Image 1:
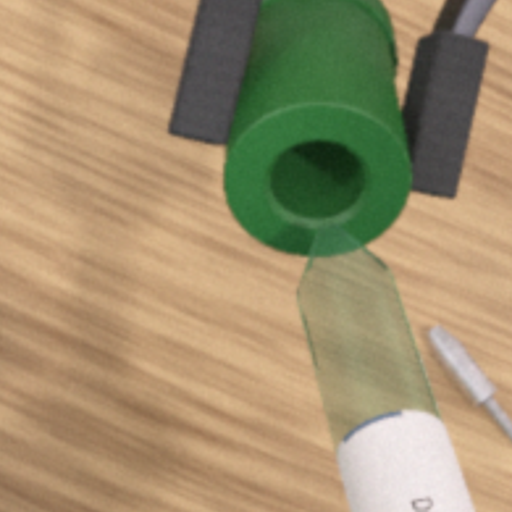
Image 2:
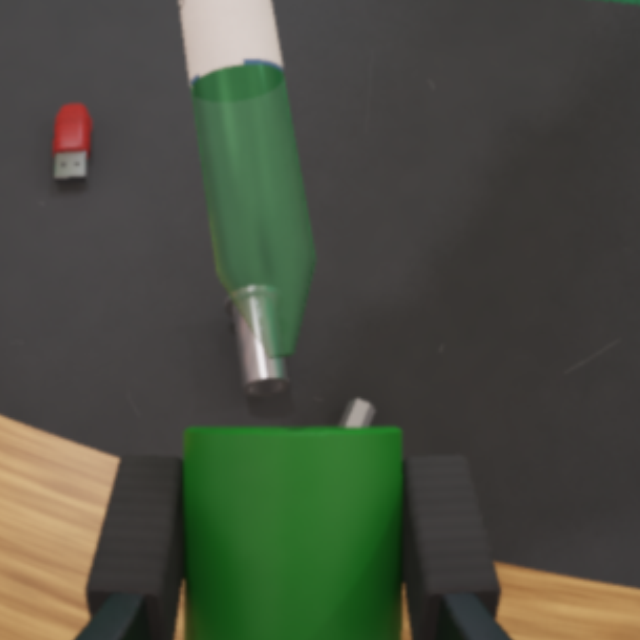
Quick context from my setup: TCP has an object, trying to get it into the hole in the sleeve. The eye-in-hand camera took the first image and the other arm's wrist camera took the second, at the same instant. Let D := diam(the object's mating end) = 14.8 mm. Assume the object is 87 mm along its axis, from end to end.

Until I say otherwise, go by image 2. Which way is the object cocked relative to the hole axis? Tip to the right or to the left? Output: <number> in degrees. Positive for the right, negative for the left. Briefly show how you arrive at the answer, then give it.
Tip at (281, 356)
50 mm back along its center line: (231, 44)
If it were straight, that would be at (282, 35)
The difference has a component of 51.0 px to the left
At about 6.26 px/mm, that's 51.0 / 6.26 = 8.1 mm
Its tail end leans asin(8.1 / 50) = 9° that way, so its tip points to the right
=> 9

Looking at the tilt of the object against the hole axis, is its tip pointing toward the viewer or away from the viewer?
Toward
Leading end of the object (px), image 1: (328, 231)
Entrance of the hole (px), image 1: (317, 184)
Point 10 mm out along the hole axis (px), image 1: (320, 221)
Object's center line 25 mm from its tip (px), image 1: (362, 347)
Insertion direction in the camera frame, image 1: [-0.14, -0.55, 0.82]
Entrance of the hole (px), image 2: (293, 429)
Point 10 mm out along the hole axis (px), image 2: (293, 360)
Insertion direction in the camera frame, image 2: [0.00, 0.95, -0.31]
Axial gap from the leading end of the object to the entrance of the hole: 10.7 mm
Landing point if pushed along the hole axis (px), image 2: (281, 428)
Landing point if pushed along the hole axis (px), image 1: (325, 191)

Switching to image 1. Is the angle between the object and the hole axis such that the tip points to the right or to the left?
Left

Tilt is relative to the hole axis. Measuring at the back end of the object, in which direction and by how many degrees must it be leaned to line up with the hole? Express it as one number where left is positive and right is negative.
+8°

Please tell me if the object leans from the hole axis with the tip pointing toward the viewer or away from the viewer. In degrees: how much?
Toward, 5°

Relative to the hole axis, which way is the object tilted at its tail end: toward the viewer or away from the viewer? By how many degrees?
Away, 5°
